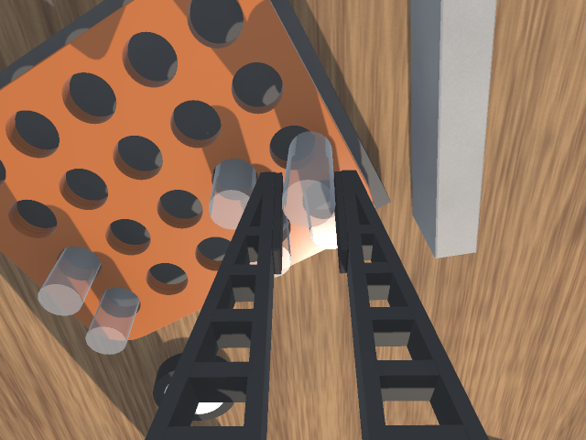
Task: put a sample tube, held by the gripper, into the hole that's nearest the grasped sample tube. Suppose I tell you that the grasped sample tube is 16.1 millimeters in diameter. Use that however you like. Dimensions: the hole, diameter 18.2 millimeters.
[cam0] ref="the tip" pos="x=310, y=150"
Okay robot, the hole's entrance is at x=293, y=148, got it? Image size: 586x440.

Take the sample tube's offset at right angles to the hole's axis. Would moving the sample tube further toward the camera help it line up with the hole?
Yes

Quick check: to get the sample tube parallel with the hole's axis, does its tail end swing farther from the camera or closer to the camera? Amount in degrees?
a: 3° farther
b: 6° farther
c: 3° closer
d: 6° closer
a
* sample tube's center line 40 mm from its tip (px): x=308, y=201
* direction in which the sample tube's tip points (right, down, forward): [0.05, -0.51, 0.86]
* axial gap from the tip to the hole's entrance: 2.6 mm
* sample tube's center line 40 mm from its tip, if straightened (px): x=322, y=205
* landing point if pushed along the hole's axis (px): x=309, y=148
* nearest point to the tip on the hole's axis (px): x=293, y=151
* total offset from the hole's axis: 6.2 mm
